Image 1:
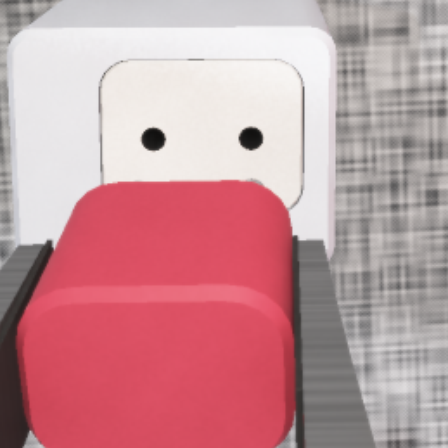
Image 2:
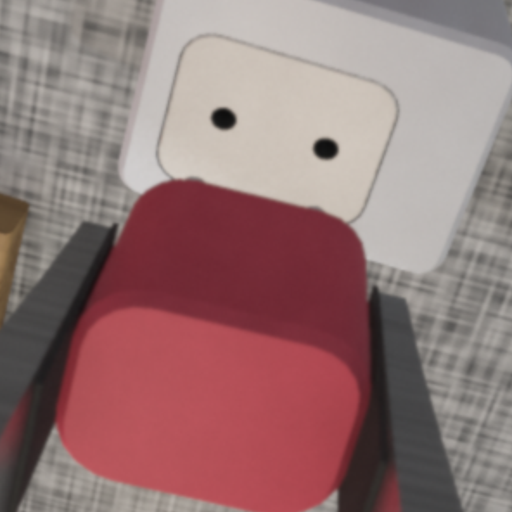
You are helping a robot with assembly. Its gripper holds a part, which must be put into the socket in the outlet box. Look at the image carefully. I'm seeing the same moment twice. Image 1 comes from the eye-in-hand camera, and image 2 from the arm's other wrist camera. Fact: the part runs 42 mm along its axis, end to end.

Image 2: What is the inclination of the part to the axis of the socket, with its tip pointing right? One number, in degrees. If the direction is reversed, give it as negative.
-2
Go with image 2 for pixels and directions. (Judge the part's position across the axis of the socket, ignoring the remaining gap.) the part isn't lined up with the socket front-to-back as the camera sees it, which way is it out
forward, toward the camera
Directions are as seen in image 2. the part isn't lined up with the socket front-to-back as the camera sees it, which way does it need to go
back, away from the camera
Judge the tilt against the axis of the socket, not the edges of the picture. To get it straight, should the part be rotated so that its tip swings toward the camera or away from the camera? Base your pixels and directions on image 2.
Toward the camera
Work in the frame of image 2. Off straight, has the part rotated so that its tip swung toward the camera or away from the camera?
Away from the camera
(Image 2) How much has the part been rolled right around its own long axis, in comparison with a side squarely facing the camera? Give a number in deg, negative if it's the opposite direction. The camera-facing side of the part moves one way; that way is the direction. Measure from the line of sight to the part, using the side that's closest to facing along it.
3
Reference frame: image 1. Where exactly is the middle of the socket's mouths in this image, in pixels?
[202, 138]
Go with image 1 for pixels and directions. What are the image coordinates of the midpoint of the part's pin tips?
[195, 189]
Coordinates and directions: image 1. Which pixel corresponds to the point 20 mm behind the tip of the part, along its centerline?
[180, 264]
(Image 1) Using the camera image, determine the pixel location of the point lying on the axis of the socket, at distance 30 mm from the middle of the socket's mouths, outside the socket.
[188, 209]
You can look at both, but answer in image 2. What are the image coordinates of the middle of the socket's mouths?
[274, 133]
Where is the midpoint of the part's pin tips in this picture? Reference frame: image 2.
[254, 201]
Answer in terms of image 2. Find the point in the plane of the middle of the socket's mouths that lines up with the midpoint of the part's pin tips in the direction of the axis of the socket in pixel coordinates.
[274, 129]
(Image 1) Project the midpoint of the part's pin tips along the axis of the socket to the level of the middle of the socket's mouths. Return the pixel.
[204, 143]
